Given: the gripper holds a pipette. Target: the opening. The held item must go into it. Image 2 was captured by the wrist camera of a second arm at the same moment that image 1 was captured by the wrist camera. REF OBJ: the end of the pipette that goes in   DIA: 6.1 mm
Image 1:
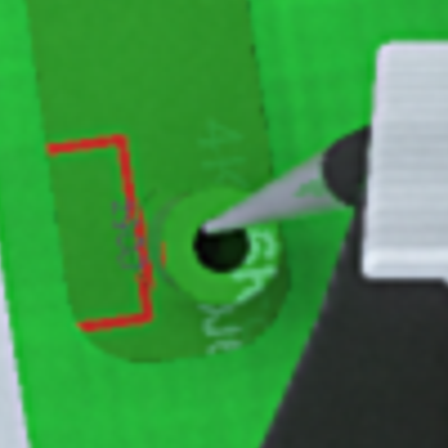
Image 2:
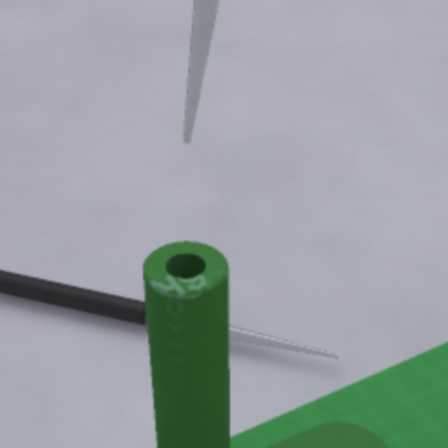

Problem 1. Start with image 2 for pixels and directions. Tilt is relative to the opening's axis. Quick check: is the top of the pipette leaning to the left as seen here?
No.
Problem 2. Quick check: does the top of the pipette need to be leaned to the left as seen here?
Yes.
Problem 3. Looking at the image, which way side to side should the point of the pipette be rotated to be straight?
Right
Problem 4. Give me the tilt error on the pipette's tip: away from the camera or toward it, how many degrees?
Away from the camera, 8°
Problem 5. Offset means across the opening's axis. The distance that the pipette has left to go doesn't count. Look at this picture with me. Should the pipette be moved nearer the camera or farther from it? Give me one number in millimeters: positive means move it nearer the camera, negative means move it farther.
+3 mm
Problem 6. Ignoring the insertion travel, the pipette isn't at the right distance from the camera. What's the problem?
It's too far from the camera.
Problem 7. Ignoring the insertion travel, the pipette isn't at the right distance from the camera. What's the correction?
Bring it closer to the camera.
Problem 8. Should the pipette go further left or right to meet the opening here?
left
